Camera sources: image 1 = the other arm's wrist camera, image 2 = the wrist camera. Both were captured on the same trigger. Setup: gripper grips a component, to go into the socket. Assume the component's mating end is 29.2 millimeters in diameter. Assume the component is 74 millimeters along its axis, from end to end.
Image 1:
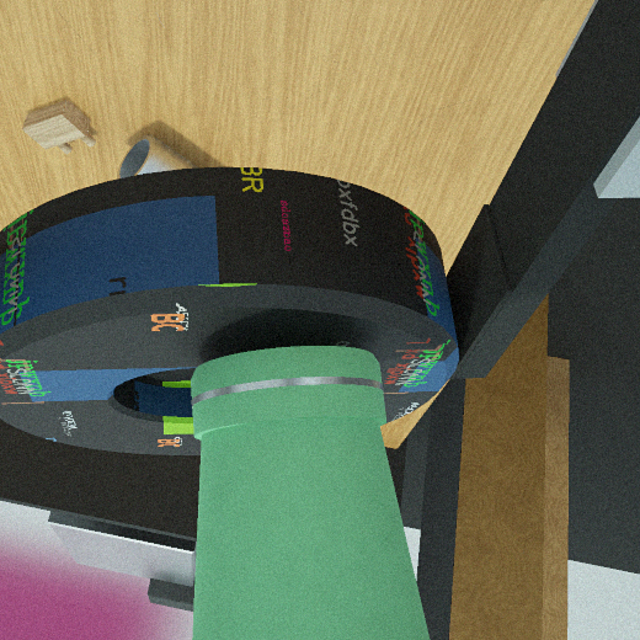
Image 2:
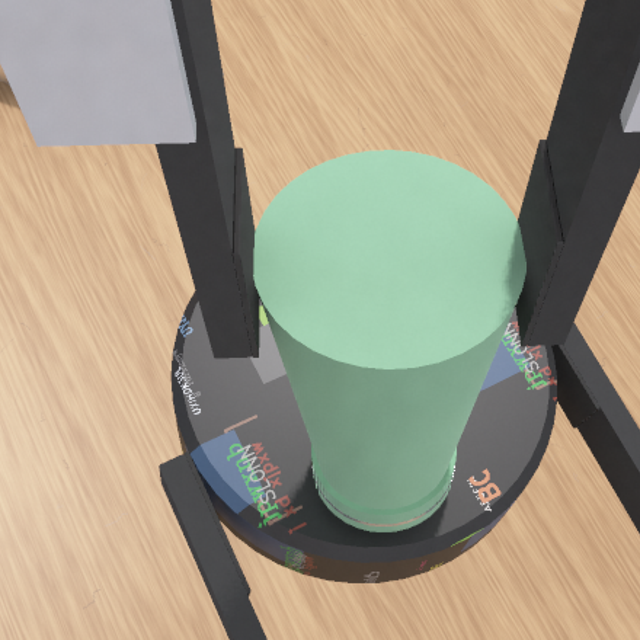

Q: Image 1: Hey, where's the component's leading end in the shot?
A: (283, 365)
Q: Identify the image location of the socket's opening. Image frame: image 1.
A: (197, 398)
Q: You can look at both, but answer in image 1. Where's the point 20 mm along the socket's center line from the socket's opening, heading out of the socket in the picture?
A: (201, 510)
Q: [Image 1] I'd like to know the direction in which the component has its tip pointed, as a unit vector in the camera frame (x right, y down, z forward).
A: [-0.06, -0.96, 0.27]
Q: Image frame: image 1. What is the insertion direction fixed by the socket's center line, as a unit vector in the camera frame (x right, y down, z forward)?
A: [-0.04, -0.91, 0.41]
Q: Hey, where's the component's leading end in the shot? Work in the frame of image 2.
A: (383, 467)
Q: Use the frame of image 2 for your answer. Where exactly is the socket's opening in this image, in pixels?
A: (383, 358)
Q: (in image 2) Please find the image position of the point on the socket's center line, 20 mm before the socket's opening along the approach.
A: (395, 317)
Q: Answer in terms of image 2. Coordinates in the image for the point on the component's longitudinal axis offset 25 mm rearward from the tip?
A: (385, 409)
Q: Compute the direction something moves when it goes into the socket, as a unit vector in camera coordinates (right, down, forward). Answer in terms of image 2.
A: [-0.13, 0.52, 0.85]
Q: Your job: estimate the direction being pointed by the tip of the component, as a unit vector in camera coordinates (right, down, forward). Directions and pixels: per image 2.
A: [-0.03, 0.62, 0.79]
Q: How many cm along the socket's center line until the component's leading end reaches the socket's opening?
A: 0.23 cm
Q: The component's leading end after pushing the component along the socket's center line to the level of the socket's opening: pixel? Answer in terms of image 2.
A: (382, 470)
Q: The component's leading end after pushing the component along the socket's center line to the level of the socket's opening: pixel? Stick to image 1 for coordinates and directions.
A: (282, 351)
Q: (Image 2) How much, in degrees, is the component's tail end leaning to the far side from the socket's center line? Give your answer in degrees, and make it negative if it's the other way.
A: 5
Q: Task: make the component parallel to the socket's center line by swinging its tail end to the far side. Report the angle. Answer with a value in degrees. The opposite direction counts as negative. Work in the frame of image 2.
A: -5
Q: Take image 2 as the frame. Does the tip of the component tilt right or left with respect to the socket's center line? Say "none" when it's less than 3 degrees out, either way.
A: Right
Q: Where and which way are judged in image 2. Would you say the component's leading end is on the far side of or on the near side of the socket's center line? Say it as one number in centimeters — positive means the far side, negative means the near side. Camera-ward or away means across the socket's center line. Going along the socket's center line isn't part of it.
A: -2.50
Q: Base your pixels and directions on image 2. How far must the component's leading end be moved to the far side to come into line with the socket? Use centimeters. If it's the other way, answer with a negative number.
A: 2.50
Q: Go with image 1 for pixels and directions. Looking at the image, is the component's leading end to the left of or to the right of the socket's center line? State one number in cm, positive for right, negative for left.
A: 1.47
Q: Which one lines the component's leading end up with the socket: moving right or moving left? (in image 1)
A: Left
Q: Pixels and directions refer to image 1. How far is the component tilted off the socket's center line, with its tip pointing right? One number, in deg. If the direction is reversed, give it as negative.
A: -1
